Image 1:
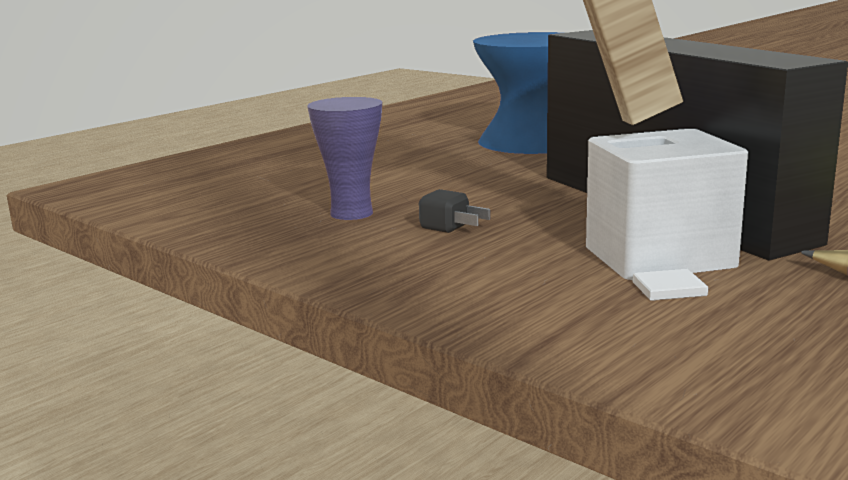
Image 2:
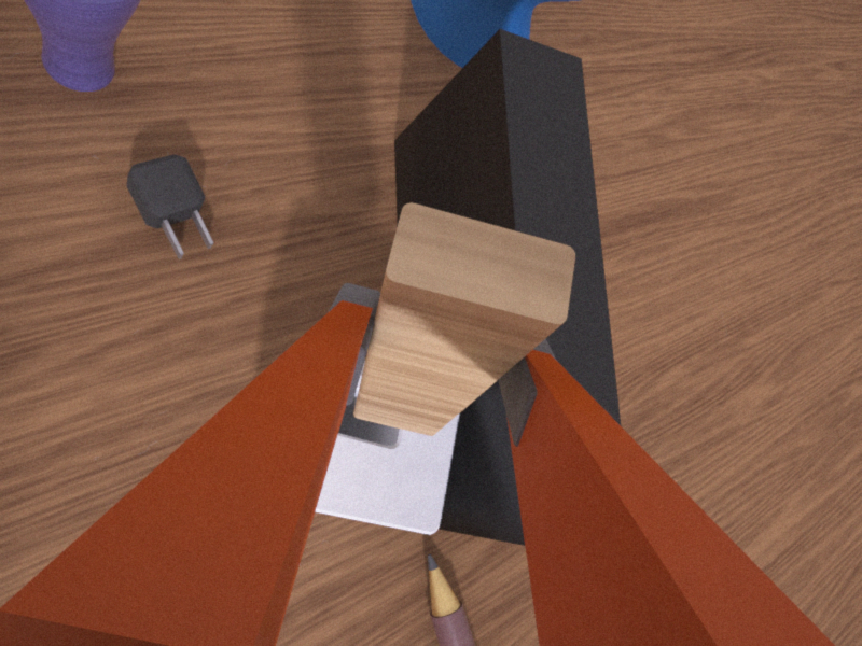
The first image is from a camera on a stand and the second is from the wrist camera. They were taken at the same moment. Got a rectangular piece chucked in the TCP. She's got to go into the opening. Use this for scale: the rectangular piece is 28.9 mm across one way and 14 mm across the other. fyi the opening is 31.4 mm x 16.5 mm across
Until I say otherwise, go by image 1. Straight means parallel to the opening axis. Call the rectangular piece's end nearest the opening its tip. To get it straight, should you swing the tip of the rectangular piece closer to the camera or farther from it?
closer

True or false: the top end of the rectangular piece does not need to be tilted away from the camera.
False

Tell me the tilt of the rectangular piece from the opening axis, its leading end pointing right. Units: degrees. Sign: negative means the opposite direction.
19

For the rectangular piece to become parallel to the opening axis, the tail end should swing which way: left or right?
Right

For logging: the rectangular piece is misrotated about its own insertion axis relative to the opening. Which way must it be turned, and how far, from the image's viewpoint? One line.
counterclockwise 2 degrees

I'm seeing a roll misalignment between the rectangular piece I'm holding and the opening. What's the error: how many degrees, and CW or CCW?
2° CW

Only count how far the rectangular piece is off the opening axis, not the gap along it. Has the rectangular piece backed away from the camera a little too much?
Yes

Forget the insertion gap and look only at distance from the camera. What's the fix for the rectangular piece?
Move it toward the camera.
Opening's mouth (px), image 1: [642, 141]
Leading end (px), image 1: [652, 110]
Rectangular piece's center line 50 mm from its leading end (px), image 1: [622, 18]
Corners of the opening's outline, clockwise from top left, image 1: [607, 141], [663, 136], [678, 142], [620, 148]
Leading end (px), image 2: [398, 407]
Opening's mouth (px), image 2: [363, 415]
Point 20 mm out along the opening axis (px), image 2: [386, 411]
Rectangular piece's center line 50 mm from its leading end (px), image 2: [419, 372]
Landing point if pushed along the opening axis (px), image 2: [380, 410]
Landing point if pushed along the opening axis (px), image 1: [651, 139]

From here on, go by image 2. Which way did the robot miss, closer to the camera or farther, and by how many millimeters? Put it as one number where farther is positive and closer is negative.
+7 mm

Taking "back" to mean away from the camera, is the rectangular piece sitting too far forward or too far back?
too far back
